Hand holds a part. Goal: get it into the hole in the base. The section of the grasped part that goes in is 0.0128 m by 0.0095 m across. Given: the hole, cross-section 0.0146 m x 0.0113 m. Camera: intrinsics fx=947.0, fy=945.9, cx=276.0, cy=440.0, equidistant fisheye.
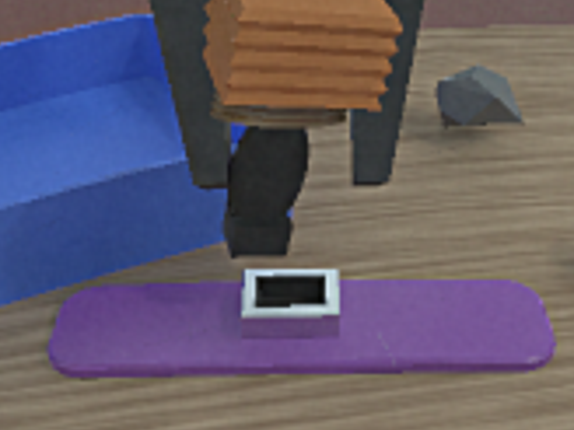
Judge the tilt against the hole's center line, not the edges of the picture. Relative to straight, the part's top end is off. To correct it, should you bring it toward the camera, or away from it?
away

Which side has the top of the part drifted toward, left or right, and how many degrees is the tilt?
Right, 11.5°

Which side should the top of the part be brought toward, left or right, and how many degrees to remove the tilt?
Left, 11.5°

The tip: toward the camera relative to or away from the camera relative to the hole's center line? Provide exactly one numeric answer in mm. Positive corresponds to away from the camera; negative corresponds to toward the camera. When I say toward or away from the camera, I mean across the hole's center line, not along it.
2.0

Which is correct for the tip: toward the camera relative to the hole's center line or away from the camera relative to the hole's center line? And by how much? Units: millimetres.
away, 2.0 mm

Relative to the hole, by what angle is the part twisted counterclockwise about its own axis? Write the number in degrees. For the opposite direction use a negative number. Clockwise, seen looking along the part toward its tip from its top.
15.6

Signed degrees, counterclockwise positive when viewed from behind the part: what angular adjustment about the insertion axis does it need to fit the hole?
-15.6

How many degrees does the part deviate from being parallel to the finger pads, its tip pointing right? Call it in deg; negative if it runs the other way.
-11.7

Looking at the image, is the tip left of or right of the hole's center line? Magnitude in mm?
left, 7.8 mm

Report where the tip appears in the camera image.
(253, 244)

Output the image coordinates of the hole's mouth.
(290, 290)

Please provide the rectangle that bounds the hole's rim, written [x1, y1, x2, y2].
[257, 276, 323, 305]

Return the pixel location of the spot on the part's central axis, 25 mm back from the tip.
(272, 150)

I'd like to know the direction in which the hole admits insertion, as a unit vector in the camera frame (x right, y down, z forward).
[0.03, 0.72, 0.69]

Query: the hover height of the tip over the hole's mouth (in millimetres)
11.6 mm

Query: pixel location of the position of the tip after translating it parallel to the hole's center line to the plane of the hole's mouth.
(256, 287)

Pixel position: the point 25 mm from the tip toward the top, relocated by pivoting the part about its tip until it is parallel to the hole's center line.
(247, 143)
